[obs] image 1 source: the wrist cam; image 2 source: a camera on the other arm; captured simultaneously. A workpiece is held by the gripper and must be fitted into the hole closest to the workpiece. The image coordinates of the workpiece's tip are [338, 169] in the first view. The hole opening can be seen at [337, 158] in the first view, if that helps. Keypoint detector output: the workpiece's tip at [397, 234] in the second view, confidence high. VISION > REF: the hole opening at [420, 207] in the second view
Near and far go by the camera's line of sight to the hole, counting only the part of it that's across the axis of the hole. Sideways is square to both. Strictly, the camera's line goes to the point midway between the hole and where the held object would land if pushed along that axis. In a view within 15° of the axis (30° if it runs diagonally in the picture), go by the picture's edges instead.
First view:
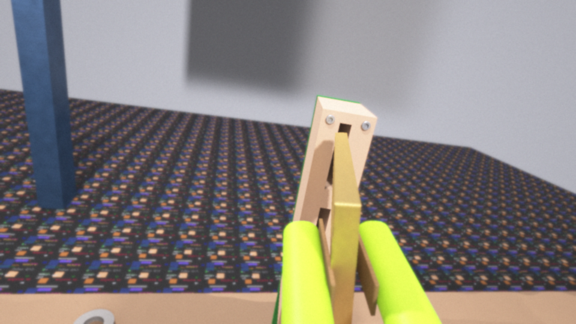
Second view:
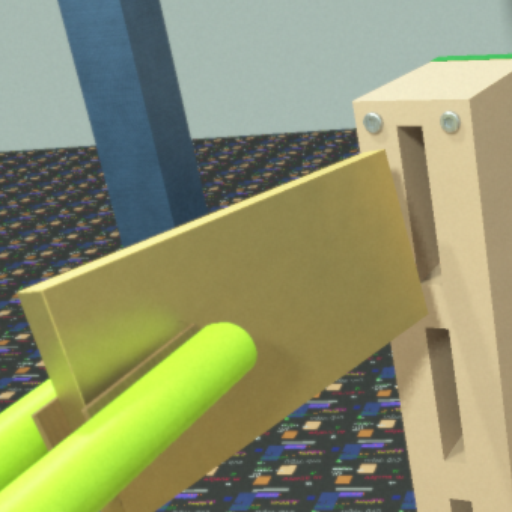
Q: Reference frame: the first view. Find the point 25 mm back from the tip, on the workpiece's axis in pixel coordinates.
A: [339, 184]
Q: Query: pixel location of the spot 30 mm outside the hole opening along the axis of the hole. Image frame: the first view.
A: [344, 177]
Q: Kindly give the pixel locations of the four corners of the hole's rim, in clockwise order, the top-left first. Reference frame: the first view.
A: [339, 122], [351, 124], [335, 191], [324, 189]
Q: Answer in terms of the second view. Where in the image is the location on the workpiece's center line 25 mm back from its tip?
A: [338, 266]
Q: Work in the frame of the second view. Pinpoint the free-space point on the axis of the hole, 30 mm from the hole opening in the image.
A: [369, 249]
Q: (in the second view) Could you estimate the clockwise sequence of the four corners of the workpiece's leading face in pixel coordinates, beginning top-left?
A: [364, 152], [385, 148], [429, 313], [408, 314]
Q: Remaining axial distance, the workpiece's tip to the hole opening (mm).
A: 14 mm
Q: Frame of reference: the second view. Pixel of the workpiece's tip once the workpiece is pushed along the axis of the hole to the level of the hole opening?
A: [419, 215]
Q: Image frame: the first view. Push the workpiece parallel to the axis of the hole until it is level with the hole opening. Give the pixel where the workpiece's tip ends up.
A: [336, 161]
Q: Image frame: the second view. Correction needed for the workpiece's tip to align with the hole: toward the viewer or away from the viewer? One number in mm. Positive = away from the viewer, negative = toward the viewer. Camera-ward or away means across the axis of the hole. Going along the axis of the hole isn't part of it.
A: -2
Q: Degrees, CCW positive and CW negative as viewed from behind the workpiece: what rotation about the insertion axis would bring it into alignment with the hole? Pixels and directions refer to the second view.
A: -9.6°
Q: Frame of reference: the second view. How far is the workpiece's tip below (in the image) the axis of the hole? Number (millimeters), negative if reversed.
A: 1
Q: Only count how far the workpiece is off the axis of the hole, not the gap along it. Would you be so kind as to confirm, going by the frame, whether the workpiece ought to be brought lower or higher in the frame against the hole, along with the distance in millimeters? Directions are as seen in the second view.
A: Higher, 1 mm
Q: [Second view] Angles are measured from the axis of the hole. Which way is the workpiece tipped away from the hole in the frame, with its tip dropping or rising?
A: dropping
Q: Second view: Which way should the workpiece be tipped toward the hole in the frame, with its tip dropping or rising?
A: rising
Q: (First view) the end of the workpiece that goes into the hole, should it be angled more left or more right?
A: left
